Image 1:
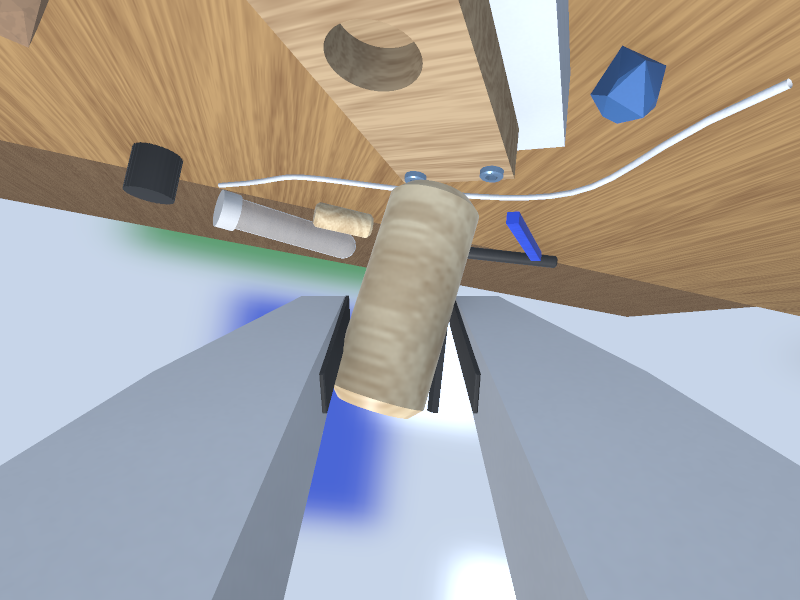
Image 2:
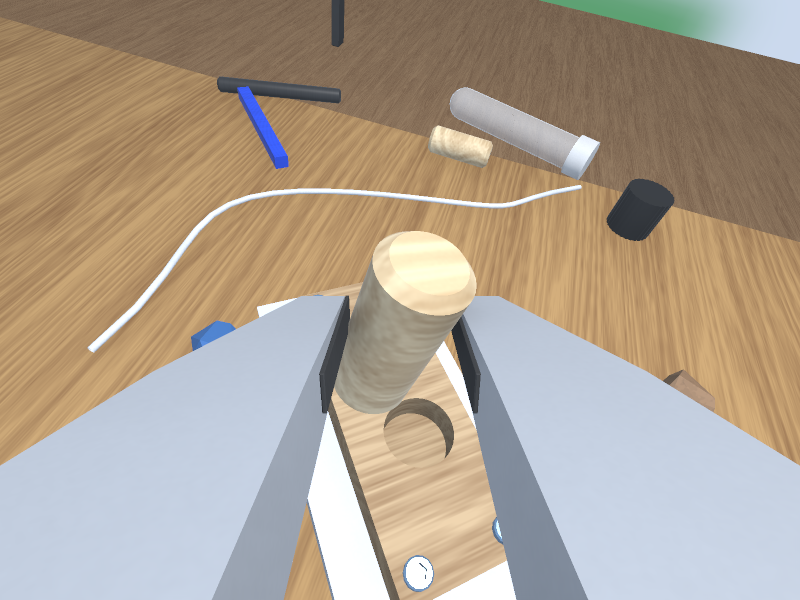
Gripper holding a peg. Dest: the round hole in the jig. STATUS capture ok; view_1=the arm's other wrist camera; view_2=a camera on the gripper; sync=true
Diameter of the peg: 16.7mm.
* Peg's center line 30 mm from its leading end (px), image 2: (411, 298)
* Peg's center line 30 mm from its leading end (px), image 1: (389, 354)
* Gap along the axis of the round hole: 0.0261 m
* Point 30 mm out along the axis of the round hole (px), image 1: (350, 207)
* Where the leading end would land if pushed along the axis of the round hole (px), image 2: (361, 427)
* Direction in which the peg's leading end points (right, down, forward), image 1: [0.29, -0.95, 0.14]
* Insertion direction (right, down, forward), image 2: [-0.13, 0.62, 0.77]
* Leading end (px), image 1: (437, 197)
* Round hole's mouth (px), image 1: (373, 59)
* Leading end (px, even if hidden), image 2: (368, 381)
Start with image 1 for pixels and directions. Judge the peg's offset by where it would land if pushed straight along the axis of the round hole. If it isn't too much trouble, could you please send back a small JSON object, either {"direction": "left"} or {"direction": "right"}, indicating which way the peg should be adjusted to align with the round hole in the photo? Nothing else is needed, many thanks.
{"direction": "left"}
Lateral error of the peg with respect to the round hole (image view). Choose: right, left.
Right
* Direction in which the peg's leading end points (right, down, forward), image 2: [-0.29, 0.60, 0.75]
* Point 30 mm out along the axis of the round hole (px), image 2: (441, 377)
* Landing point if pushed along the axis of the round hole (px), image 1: (452, 69)
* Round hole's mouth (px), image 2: (419, 431)
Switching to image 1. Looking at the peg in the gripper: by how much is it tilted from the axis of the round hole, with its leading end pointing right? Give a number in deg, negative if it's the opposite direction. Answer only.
+9.5
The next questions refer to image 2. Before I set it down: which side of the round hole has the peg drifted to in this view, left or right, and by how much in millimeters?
Left, 15.0 millimeters
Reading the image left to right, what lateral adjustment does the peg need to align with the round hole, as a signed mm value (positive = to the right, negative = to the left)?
+15.0 mm
